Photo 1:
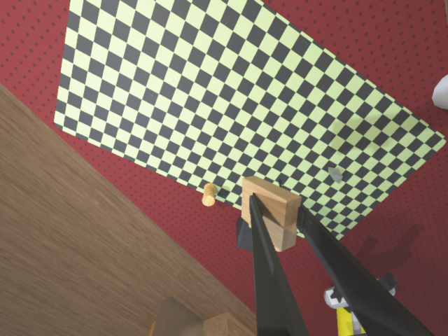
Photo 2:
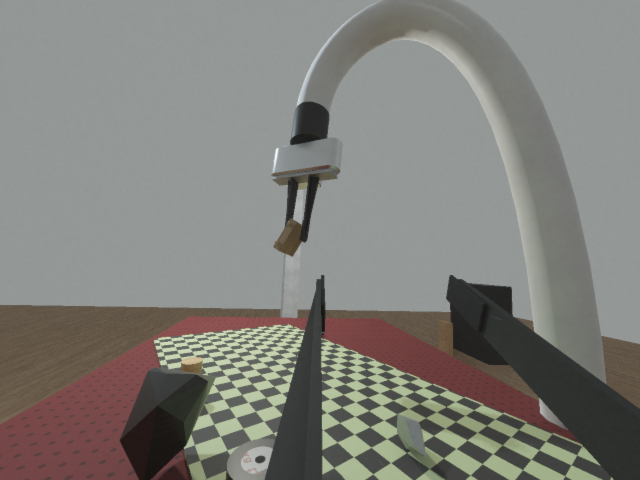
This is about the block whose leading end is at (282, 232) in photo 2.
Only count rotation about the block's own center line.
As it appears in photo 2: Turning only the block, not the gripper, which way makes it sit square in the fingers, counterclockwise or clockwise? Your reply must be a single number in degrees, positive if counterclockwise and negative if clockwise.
28
